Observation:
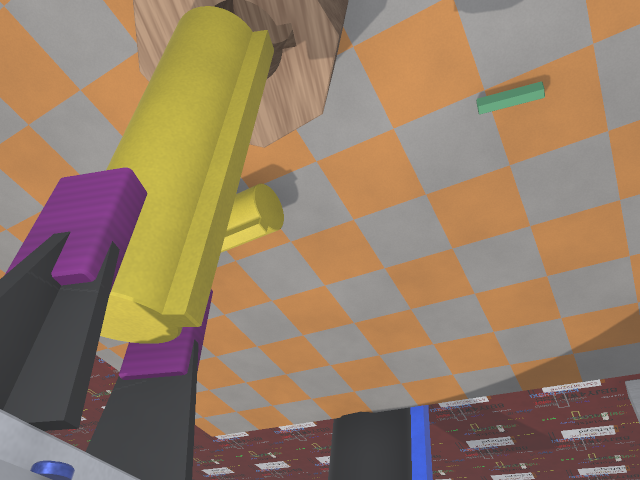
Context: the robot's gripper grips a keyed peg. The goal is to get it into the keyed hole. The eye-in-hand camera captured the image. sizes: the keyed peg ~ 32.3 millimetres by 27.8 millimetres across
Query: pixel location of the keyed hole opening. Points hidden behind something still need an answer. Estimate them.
(241, 44)
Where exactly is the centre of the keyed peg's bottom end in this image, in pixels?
(218, 46)
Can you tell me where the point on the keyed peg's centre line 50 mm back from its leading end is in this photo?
(176, 156)
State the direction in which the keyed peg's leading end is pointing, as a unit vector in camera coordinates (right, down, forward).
[0.10, -0.83, 0.55]
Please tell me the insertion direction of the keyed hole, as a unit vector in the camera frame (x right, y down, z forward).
[0.12, -0.67, 0.73]
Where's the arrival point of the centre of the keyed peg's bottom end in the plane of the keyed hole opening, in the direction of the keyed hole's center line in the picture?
(223, 40)
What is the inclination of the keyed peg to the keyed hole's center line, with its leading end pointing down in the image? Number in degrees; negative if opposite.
-14
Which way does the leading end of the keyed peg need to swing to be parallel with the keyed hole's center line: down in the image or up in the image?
down
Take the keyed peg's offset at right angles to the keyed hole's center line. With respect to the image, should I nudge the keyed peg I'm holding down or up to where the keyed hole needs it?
down
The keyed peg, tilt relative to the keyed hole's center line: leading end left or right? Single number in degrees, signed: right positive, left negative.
-1
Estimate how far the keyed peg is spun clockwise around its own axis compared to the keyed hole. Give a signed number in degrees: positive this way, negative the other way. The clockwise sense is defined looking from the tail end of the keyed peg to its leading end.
1
